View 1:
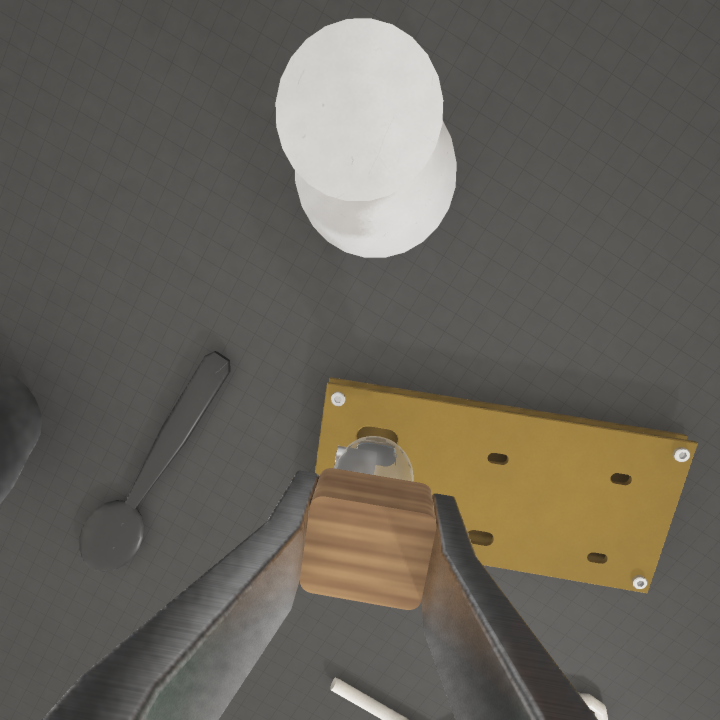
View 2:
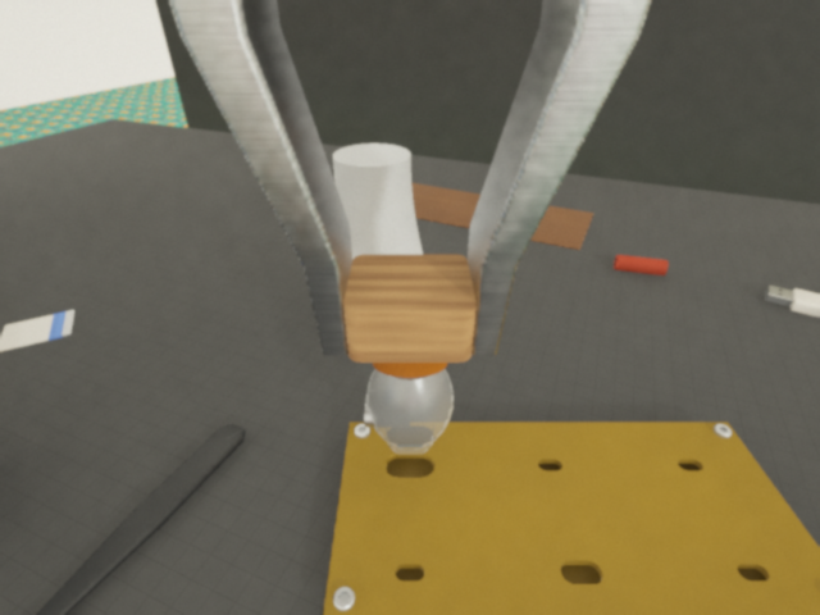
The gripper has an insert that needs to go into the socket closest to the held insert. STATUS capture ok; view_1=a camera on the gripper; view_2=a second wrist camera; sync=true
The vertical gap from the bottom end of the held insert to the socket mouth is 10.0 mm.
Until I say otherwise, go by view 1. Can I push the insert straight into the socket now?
Yes. It's lined up and straight, so guide it straight in.
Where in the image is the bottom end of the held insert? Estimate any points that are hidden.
x=376, y=448
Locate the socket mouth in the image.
x=377, y=438
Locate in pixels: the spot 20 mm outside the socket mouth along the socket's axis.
x=375, y=459
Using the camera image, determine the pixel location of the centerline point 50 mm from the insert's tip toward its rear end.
x=369, y=518
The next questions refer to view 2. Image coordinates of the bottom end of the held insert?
x=410, y=446
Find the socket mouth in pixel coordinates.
x=410, y=464
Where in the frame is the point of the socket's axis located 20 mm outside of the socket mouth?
x=410, y=426
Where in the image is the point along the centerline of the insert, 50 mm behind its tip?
x=410, y=331
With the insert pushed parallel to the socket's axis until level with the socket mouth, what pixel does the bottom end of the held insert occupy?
x=410, y=464
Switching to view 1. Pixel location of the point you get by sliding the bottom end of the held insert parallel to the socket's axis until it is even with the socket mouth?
x=377, y=438
